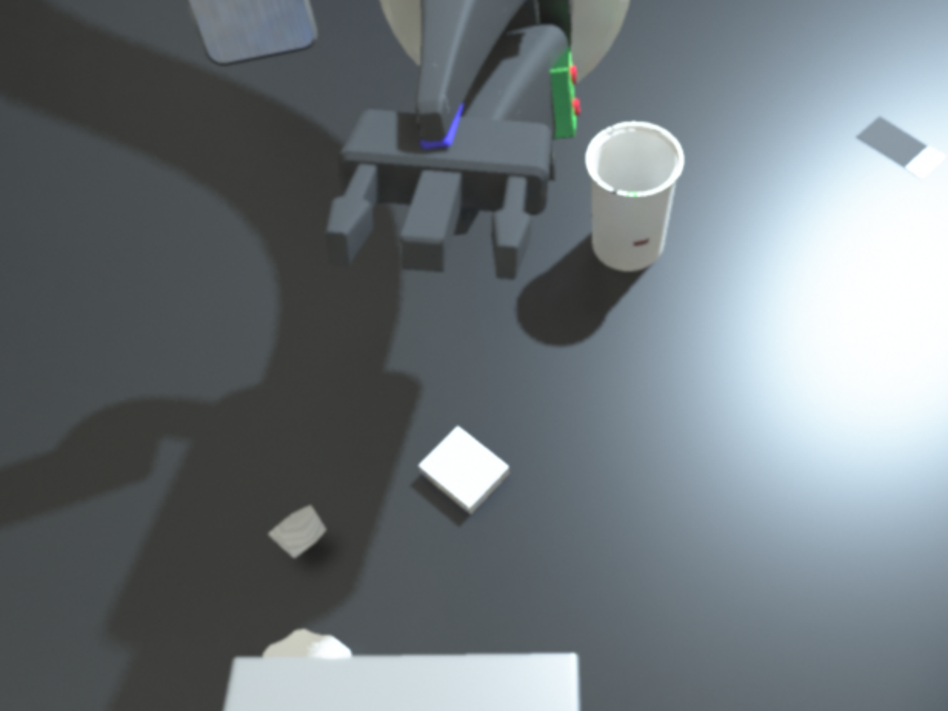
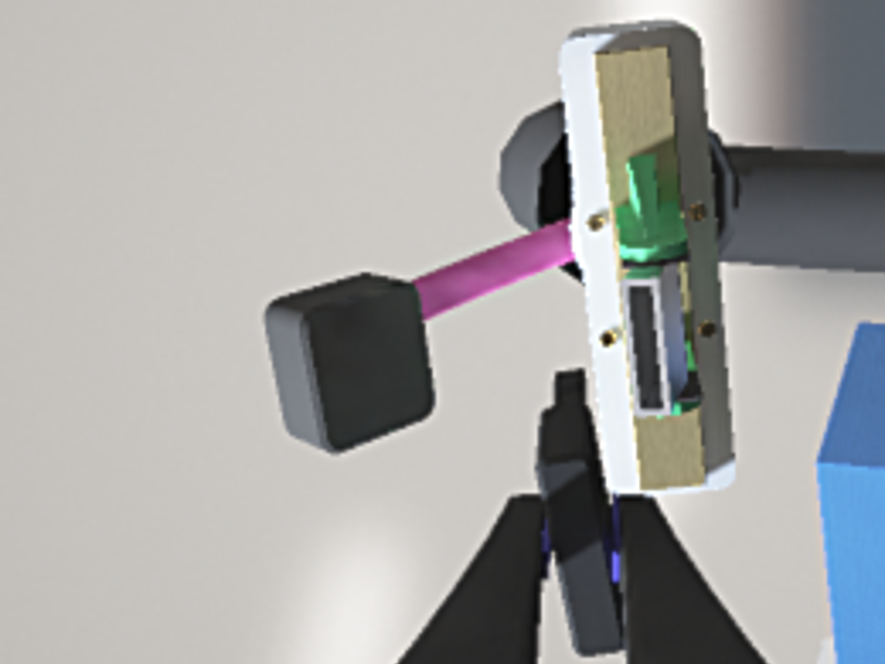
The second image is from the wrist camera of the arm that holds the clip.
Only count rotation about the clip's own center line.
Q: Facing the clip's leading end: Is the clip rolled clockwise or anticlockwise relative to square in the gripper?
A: Clockwise
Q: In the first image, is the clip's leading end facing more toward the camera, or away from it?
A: Toward
